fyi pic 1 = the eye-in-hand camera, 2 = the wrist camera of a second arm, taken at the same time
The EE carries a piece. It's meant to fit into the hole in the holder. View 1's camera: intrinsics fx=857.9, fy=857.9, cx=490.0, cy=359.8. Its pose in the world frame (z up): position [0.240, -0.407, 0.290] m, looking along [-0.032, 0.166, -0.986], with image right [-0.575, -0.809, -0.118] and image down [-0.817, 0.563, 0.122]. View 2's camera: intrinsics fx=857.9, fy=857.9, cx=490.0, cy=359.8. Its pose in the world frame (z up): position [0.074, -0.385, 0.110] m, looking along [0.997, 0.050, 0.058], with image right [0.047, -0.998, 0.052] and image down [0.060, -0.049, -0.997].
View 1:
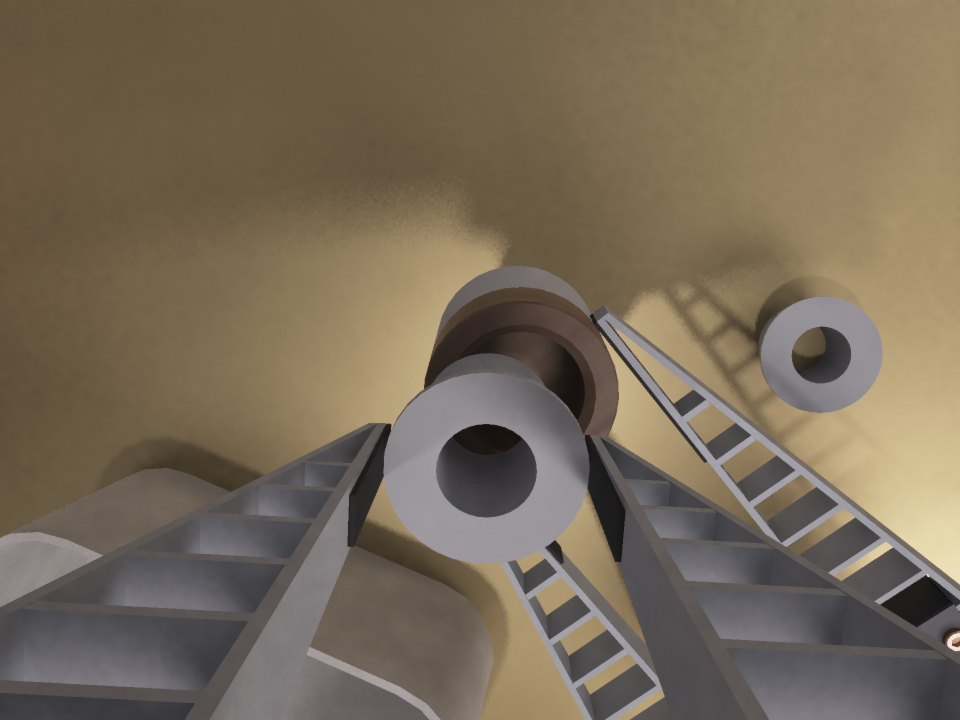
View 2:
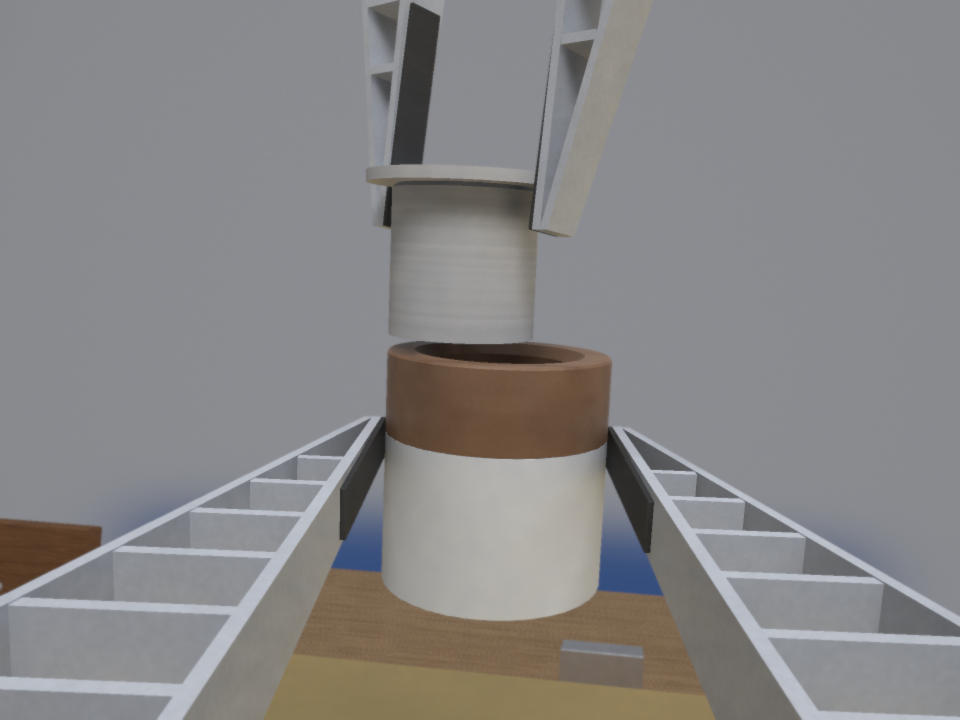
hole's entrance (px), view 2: (499, 351)
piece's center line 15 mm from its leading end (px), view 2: (463, 250)
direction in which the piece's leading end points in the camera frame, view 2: [-0.04, 0.99, 0.13]
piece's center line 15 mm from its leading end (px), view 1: (487, 442)
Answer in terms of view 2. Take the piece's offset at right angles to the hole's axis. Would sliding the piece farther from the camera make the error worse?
Yes
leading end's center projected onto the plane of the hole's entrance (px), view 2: (460, 348)
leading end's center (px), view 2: (460, 335)
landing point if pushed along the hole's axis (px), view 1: (488, 411)
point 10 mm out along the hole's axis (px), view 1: (522, 413)
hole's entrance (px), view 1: (521, 397)
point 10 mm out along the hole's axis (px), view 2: (502, 295)
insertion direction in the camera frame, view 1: [0.01, -0.27, 0.96]
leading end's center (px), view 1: (488, 415)
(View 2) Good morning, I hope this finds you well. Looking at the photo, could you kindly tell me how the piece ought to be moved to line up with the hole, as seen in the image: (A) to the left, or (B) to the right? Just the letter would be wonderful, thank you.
B
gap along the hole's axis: 0.24 cm
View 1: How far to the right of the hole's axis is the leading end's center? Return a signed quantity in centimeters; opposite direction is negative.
-0.68
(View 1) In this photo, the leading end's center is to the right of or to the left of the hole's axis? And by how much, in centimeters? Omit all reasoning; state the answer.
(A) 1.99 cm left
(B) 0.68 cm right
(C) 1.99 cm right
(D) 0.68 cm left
D
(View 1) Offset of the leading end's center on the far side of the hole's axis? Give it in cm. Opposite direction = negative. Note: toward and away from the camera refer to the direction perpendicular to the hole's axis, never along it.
+0.28
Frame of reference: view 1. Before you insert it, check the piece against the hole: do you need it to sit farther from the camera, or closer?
Closer
